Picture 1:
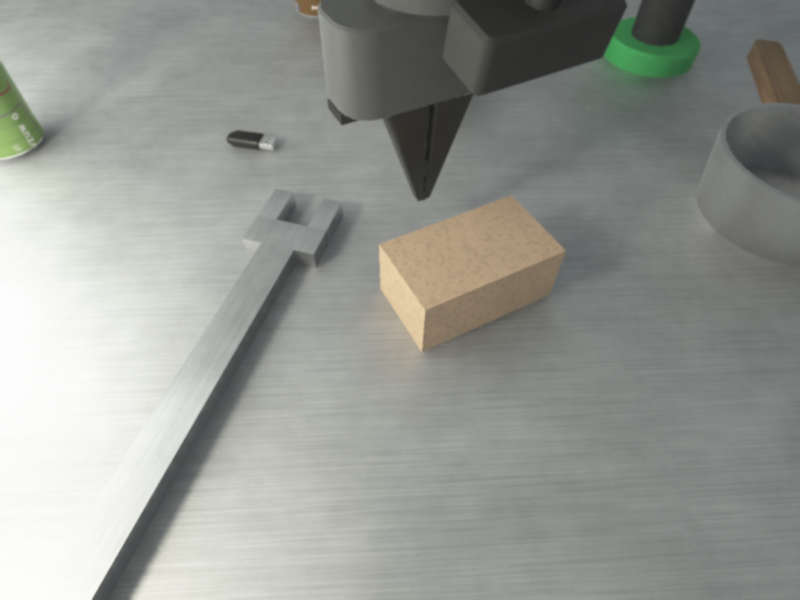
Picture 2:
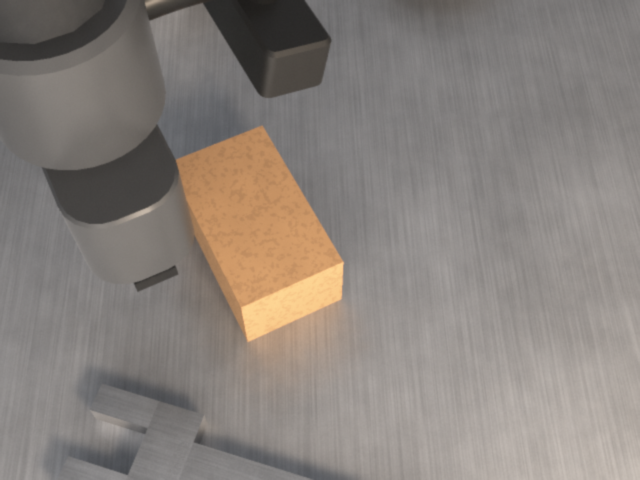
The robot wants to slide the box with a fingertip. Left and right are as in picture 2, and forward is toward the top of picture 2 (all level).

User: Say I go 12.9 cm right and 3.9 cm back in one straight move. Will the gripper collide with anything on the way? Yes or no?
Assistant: Yes
